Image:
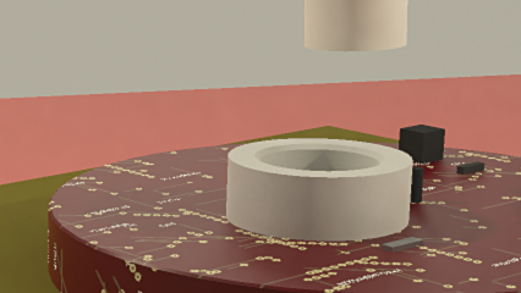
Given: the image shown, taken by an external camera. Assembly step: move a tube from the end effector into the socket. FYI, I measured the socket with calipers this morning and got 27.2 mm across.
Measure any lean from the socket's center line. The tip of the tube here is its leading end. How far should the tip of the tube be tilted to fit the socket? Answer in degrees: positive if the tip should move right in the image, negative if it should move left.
-2°

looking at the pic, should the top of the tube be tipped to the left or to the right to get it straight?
right

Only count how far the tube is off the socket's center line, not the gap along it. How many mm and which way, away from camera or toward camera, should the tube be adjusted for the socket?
17.5 mm toward the camera.

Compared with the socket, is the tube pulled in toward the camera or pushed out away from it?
Pushed out

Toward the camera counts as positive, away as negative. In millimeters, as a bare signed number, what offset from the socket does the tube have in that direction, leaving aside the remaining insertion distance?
-17.5

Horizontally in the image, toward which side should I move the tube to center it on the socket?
The left.
